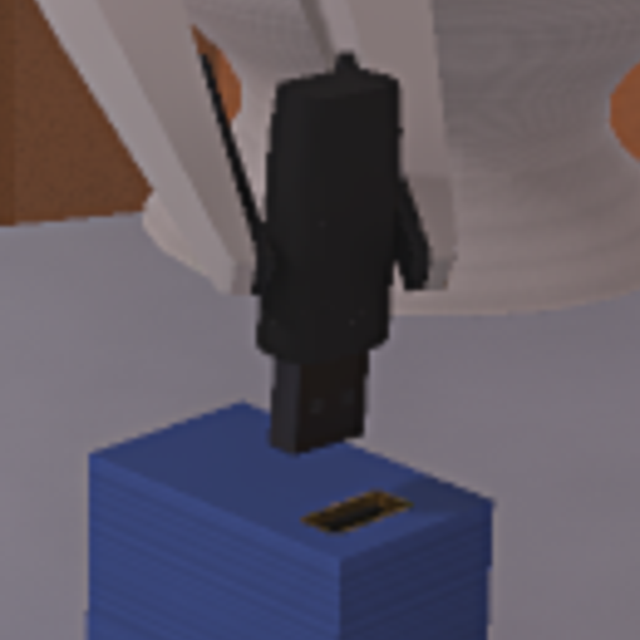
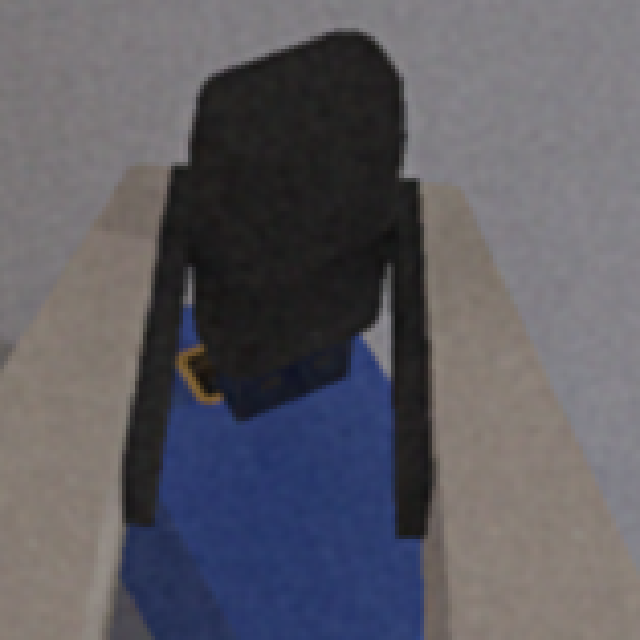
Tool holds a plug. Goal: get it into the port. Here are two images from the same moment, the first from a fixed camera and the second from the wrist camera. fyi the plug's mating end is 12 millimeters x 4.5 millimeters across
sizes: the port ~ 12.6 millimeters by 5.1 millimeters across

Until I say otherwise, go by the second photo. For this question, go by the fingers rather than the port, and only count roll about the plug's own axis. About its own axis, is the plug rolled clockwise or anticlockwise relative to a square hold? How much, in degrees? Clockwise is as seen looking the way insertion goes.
30 deg anticlockwise
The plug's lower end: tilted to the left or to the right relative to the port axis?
Right
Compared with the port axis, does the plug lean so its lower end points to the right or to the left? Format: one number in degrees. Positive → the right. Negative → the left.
2
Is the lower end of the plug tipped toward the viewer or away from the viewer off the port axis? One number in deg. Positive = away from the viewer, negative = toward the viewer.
1
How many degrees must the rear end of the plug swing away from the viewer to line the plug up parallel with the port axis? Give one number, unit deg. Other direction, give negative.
1
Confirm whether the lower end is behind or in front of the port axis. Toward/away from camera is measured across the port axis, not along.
In front
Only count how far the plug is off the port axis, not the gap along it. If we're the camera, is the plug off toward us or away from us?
toward us
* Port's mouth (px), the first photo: (356, 512)
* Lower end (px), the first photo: (316, 441)
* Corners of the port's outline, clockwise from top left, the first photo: (303, 520), (377, 492), (408, 505), (335, 533)
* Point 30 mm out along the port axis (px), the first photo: (364, 272)
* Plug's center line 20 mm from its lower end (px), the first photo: (326, 281)
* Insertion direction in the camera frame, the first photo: [-0.01, 0.96, 0.27]
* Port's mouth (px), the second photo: (250, 356)
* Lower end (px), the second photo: (283, 383)
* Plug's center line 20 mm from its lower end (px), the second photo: (290, 269)
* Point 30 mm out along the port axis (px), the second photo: (269, 176)
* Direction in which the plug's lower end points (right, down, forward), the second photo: [-0.09, 0.52, 0.85]
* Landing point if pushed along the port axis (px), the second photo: (279, 416)
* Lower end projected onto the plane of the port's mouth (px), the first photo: (315, 492)
